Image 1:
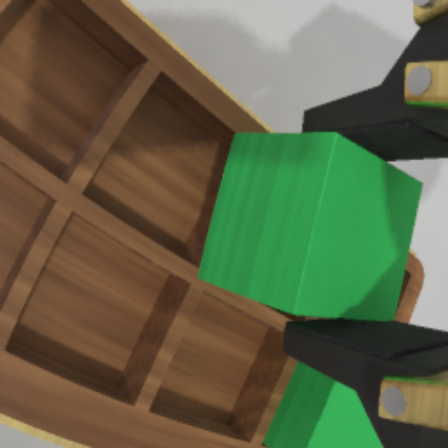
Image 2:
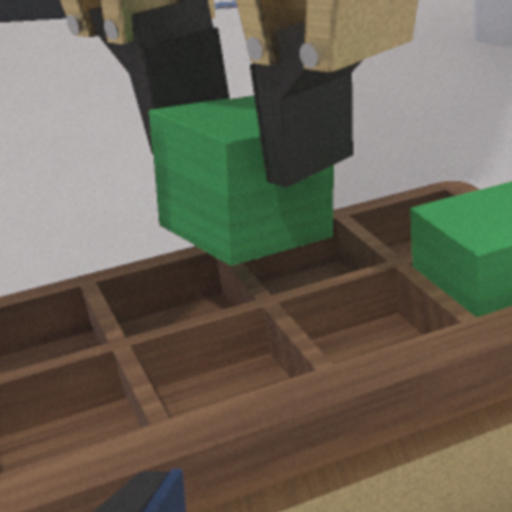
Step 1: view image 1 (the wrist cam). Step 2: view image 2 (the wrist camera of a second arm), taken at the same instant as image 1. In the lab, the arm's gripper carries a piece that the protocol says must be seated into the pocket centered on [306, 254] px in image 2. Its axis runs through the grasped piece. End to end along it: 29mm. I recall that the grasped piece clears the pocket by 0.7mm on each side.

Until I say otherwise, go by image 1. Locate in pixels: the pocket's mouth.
(286, 247)

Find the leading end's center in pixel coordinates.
(267, 221)

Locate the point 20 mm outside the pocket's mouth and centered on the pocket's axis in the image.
(336, 255)

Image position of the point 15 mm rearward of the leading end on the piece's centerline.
(314, 230)

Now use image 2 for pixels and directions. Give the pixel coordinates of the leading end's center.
(245, 231)

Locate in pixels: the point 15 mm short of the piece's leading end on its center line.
(244, 174)

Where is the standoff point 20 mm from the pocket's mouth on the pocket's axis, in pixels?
(297, 184)

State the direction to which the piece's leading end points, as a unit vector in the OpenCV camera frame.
[-0.06, 0.85, 0.53]

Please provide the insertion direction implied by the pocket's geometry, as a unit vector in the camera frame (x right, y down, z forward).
[0.06, 0.81, 0.59]

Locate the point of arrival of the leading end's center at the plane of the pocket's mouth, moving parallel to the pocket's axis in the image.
(252, 269)

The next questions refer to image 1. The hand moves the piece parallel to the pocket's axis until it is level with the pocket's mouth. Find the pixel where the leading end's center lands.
(243, 218)

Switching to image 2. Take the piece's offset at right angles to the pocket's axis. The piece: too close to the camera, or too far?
Too close

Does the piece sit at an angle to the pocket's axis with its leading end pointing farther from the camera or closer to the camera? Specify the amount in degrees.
3 degrees closer

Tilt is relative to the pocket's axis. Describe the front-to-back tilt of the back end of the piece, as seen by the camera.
Leaning away from the camera

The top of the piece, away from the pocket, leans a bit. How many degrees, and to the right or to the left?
7° to the right

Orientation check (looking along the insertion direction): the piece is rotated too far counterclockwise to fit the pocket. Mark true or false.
True

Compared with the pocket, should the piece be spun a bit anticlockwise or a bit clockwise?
clockwise

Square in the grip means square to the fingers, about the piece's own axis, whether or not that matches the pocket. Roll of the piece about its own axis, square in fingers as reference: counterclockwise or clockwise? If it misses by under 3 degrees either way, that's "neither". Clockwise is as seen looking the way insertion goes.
Clockwise

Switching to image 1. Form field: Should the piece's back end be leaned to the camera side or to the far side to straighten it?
The back end should be leaned 7° to the camera side.

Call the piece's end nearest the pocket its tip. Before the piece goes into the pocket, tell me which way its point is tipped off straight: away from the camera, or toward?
Toward
